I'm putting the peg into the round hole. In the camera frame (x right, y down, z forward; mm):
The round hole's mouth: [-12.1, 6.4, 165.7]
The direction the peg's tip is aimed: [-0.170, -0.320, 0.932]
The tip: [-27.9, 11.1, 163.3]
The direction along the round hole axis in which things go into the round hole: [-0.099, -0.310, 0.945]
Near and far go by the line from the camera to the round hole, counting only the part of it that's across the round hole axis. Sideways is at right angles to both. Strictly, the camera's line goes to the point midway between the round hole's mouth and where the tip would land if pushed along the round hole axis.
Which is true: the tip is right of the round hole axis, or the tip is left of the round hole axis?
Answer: left
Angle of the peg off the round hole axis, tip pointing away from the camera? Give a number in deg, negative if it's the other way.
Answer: 0
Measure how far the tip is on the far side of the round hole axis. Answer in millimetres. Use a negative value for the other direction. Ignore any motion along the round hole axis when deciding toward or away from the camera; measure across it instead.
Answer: 5
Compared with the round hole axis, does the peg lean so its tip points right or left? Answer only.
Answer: left
